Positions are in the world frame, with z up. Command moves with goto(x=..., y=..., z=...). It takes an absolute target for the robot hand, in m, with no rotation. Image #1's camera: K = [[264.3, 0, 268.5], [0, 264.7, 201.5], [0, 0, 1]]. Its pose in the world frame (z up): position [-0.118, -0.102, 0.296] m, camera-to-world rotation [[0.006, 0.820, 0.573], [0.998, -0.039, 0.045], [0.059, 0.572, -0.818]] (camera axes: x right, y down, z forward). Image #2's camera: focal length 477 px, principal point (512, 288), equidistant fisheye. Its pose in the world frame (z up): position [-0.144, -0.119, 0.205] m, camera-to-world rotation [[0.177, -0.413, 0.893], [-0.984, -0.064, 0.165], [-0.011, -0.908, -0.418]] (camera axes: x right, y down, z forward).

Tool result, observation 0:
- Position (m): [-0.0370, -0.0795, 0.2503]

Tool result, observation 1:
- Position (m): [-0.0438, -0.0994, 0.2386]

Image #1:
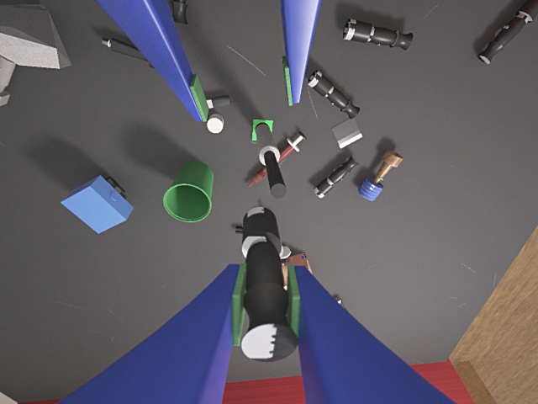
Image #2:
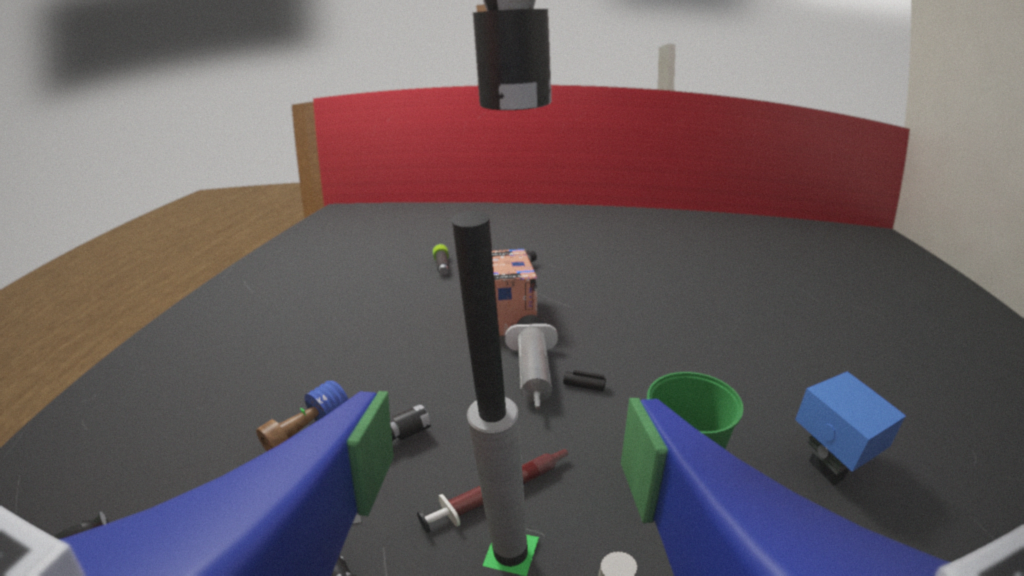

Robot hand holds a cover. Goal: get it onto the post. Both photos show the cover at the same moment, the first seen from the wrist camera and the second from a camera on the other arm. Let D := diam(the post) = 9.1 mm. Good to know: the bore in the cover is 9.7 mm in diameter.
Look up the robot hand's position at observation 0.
[-0.0370, -0.0795, 0.2503]
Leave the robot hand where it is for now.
goto(x=-0.0438, y=-0.0994, z=0.2386)
